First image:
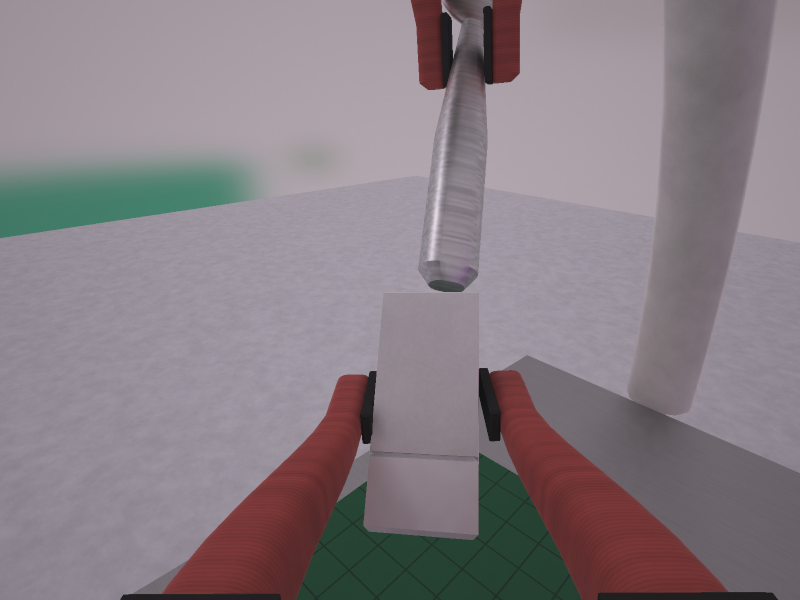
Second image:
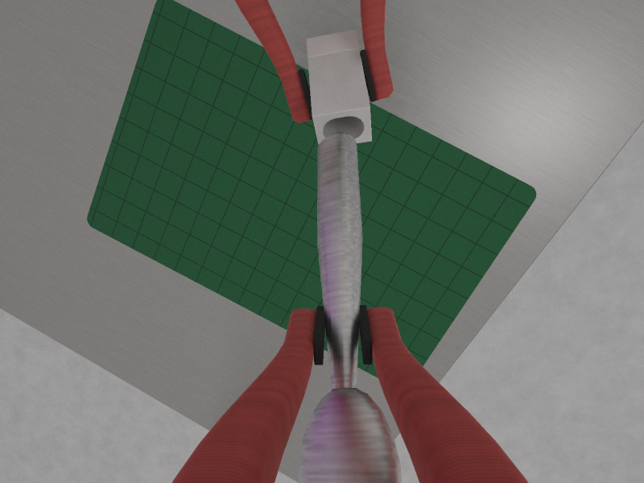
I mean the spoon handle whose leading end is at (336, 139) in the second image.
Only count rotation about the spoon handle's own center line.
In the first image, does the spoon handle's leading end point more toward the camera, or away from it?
Toward
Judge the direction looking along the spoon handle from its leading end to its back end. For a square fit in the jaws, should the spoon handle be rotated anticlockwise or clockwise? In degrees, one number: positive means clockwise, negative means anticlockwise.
-26.7
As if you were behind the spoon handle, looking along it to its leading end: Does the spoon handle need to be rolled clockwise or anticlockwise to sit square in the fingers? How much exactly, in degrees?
26.7 degrees clockwise
